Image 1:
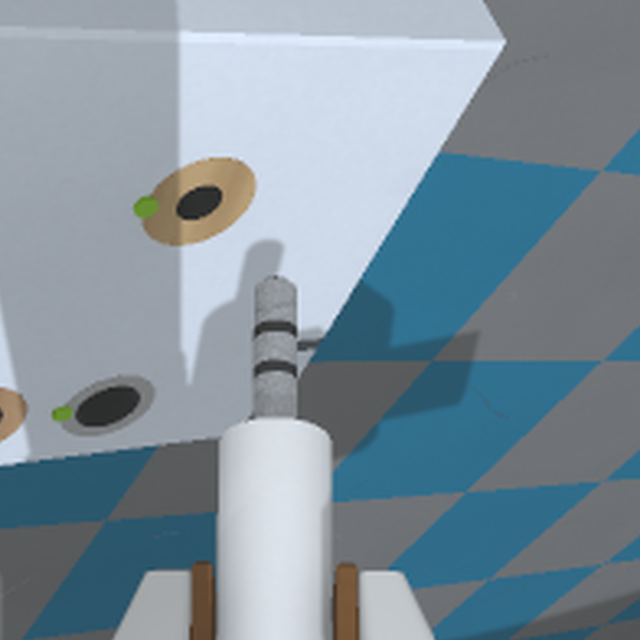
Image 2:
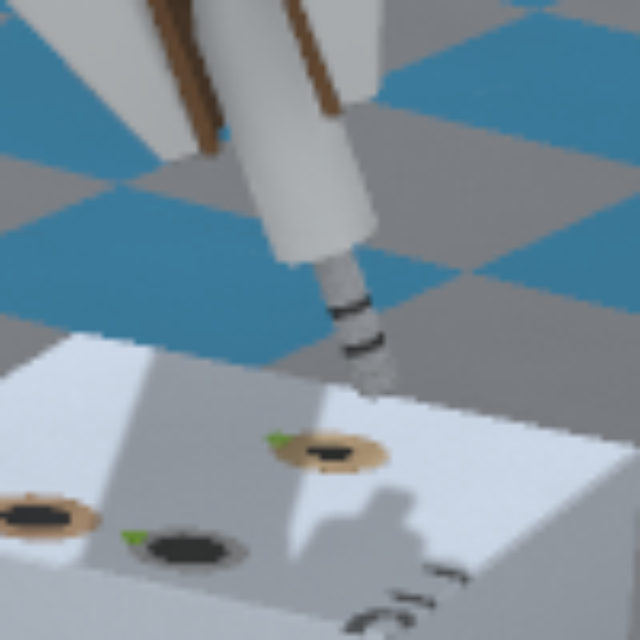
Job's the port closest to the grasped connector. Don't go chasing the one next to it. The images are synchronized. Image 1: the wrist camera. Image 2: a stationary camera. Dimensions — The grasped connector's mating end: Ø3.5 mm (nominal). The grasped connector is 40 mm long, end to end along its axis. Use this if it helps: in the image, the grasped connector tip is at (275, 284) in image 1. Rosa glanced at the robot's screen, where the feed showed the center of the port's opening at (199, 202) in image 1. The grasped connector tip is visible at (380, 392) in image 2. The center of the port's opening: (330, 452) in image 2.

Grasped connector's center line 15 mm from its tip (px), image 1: (275, 455)
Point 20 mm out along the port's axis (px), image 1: (293, 410)
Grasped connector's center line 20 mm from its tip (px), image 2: (302, 172)
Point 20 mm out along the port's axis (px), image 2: (344, 221)
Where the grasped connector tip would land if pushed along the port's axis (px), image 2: (375, 471)
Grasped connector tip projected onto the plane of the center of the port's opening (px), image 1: (245, 218)
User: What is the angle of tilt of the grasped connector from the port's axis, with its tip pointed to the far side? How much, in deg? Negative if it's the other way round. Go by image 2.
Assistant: 3
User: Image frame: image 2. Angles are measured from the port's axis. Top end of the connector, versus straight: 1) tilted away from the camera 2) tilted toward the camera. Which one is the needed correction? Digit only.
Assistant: 1
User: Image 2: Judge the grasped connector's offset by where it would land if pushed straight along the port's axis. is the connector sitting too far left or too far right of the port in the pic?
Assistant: too far right
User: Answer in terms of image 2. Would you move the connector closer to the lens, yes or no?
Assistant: No
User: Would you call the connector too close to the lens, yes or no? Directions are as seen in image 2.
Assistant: Yes
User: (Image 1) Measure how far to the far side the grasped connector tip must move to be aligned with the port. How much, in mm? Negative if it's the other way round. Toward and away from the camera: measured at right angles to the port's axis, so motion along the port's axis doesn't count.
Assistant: -4.6
